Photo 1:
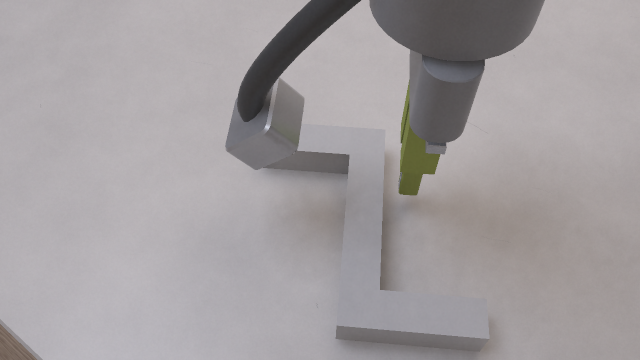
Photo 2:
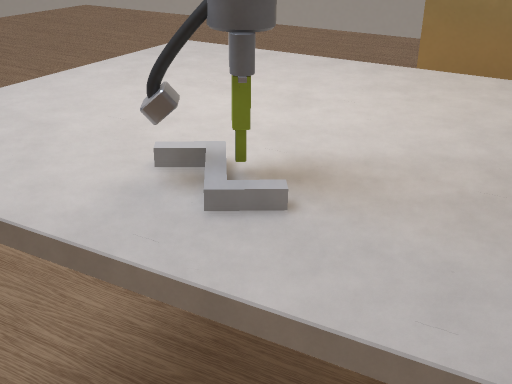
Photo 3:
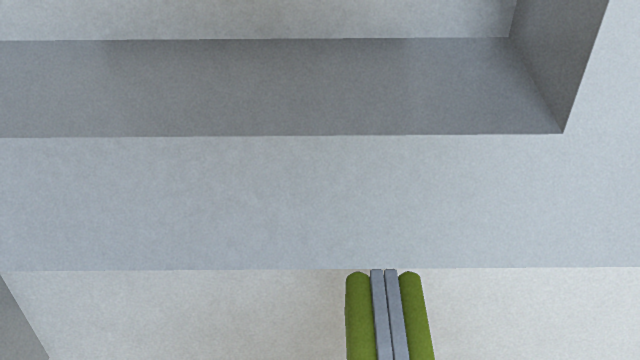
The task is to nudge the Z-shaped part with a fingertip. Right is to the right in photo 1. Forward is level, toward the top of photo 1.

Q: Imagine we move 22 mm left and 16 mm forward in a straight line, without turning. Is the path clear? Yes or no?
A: No
